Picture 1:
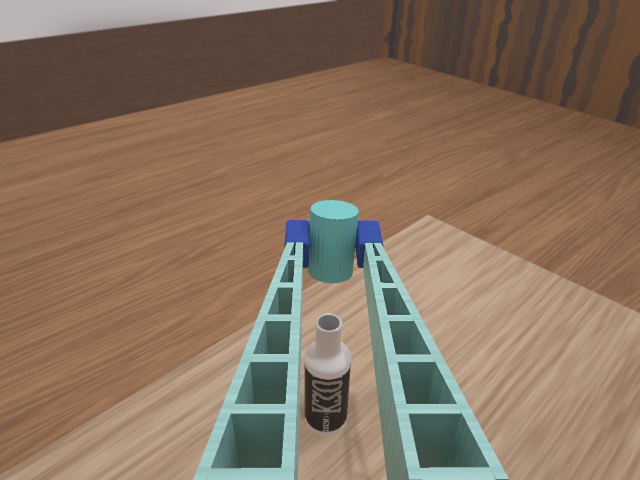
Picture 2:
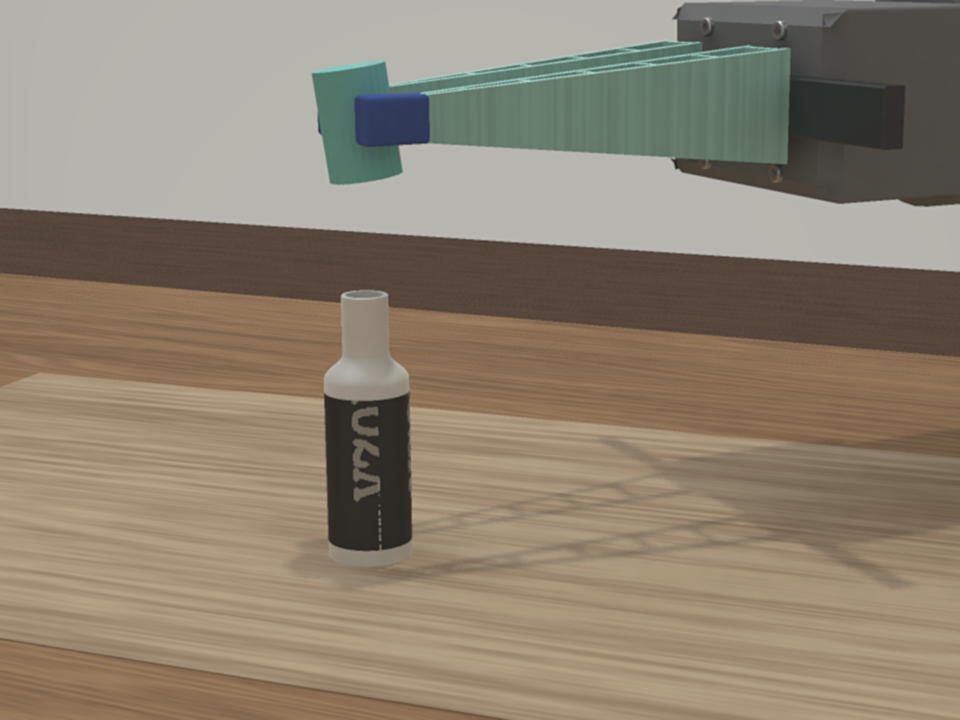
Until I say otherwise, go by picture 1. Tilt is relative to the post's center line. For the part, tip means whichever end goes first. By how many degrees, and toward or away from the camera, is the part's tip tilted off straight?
8 degrees, toward the camera.

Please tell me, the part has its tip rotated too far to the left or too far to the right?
Too far to the left.

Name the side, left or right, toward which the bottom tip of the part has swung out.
left

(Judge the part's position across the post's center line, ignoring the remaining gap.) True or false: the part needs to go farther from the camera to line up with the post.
True
